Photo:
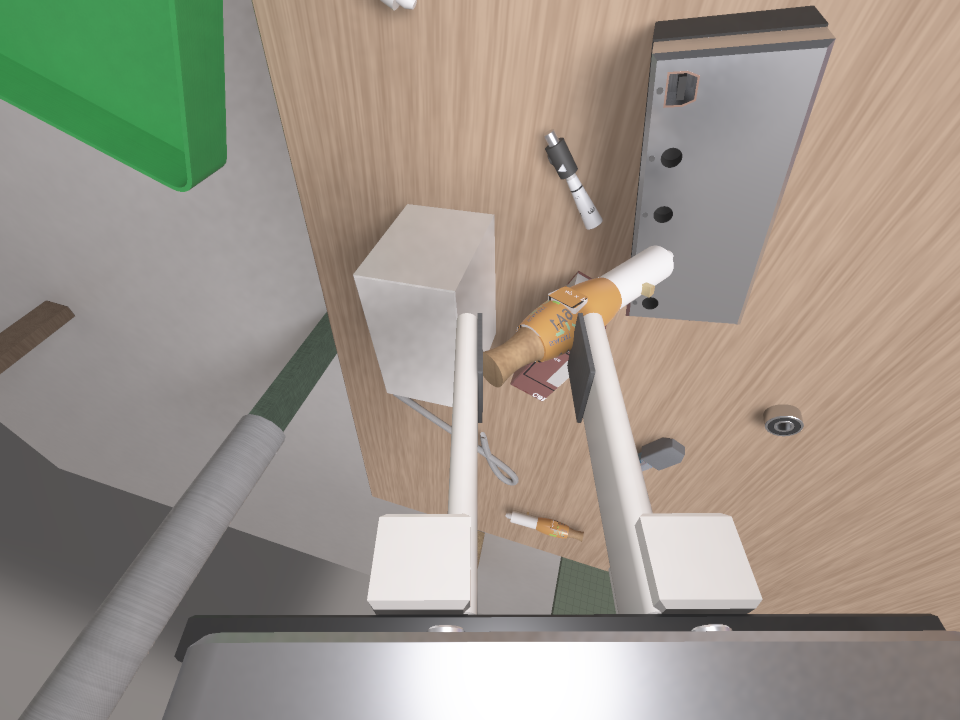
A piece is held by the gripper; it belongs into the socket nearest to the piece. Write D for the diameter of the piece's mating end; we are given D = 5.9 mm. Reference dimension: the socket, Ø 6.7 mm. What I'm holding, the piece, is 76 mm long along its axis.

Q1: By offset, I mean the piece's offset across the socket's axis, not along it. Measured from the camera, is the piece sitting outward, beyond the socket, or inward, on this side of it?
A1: Inward
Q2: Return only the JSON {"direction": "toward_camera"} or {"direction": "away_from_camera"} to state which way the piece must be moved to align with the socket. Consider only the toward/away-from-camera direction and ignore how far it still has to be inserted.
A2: {"direction": "away_from_camera"}
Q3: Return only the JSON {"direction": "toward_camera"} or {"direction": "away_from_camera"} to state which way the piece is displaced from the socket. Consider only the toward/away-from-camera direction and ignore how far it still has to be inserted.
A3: {"direction": "toward_camera"}
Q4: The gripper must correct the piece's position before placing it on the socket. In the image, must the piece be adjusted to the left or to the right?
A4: To the left
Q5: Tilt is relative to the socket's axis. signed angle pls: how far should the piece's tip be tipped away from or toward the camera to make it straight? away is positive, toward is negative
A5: -9°
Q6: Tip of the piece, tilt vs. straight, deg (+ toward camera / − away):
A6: -9°
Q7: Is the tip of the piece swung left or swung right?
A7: It's swung right.
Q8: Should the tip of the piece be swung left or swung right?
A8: It should be swung left.
